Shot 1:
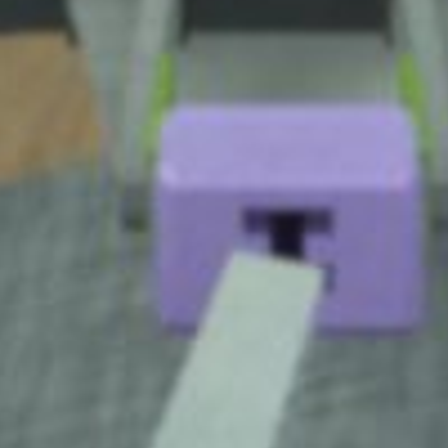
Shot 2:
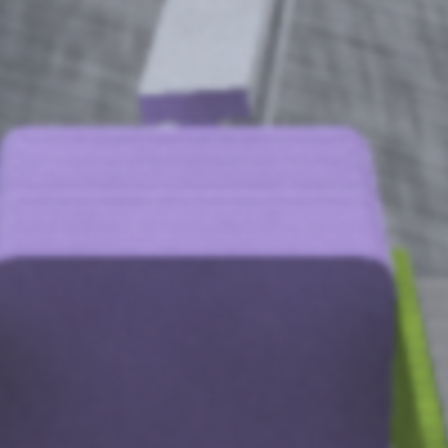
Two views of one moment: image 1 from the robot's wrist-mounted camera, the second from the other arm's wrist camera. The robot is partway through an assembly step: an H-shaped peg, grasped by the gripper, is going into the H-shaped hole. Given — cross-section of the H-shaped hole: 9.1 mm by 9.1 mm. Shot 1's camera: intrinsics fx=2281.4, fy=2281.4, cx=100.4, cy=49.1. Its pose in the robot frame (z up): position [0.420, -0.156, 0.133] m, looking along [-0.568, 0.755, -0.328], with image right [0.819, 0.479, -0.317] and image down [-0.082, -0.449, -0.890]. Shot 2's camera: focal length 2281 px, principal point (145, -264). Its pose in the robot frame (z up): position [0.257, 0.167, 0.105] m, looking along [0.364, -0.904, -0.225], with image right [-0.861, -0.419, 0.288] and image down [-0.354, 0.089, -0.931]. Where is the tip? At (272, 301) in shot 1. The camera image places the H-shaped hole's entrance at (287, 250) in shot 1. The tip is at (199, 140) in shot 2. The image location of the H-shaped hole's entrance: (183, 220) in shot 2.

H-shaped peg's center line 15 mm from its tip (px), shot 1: (249, 368)
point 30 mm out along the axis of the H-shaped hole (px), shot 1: (288, 381)
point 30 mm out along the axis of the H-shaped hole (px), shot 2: (178, 44)
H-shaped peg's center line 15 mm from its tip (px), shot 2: (219, 57)
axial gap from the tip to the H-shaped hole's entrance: 13 mm
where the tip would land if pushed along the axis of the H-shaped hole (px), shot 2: (203, 221)
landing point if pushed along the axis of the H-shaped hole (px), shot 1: (272, 251)

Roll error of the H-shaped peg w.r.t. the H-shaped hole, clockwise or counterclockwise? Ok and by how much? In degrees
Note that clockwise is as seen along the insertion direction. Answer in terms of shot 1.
8.3° clockwise

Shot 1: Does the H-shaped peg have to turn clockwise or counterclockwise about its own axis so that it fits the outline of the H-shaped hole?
counterclockwise

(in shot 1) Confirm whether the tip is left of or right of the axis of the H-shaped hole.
left

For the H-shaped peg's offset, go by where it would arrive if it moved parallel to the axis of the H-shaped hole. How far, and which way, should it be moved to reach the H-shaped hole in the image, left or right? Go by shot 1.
1 mm right

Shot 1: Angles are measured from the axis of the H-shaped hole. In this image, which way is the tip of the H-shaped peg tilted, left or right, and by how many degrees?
Right, 7.7 degrees

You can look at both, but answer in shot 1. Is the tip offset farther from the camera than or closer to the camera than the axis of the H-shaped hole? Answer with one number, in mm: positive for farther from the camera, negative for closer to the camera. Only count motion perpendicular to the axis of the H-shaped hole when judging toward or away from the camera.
0
